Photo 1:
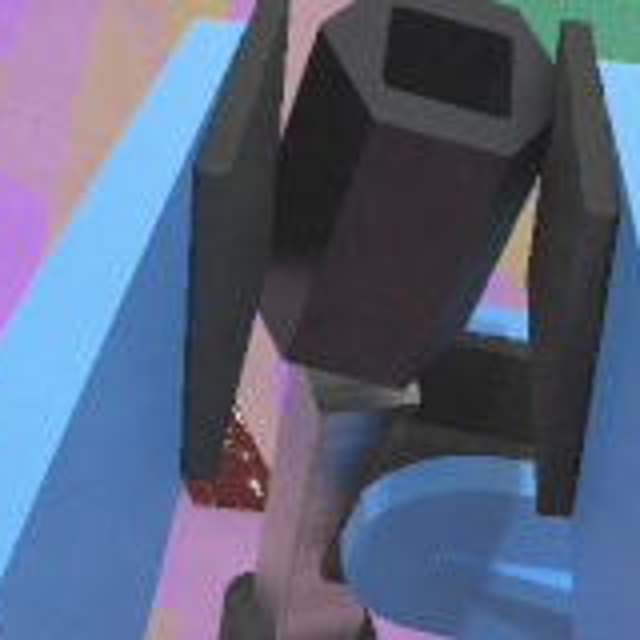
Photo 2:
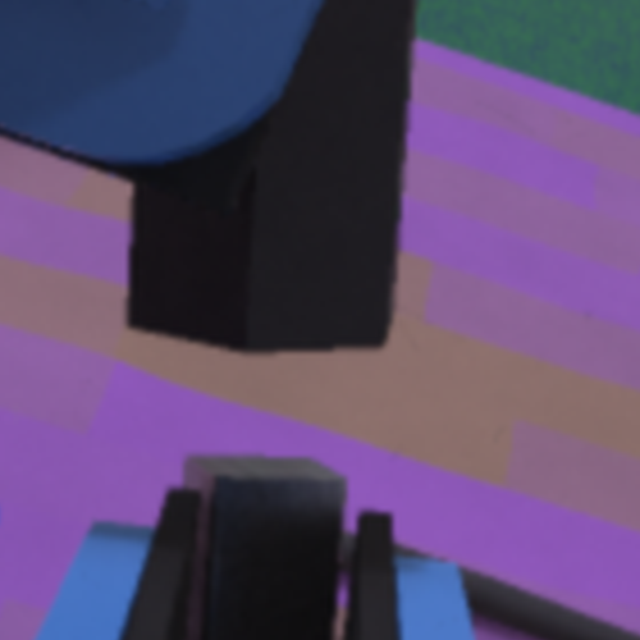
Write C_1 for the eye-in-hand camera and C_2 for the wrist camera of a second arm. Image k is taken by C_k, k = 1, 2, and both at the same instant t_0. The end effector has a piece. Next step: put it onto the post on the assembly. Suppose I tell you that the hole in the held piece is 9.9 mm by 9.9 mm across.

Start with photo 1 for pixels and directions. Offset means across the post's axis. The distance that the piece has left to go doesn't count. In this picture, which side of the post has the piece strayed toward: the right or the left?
It has strayed toward the left.
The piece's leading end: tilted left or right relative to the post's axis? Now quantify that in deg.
left, 7°
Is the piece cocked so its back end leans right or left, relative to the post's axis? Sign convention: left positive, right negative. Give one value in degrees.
-7
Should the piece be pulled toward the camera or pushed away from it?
pushed
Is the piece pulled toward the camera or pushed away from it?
pulled
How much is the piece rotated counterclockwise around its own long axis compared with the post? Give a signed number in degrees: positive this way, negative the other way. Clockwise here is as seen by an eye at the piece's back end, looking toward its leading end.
-21
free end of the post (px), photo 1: [356, 367]
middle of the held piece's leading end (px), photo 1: [352, 301]
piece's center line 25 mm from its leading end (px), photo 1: [438, 88]
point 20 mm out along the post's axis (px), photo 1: [390, 210]
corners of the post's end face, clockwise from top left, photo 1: [292, 334], [391, 322], [422, 401], [319, 415]
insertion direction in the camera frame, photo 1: [-0.20, 0.75, 0.63]
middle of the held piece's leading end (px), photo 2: [263, 324]
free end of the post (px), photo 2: [264, 466]
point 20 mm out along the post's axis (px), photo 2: [286, 175]
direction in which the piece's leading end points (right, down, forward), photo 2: [-0.08, 0.95, 0.31]
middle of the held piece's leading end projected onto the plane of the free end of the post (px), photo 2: [253, 461]
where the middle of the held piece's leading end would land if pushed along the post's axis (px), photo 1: [337, 373]
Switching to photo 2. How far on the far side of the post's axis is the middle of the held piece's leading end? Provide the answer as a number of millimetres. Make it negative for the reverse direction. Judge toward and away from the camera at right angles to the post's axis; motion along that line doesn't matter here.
+2
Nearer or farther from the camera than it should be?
farther
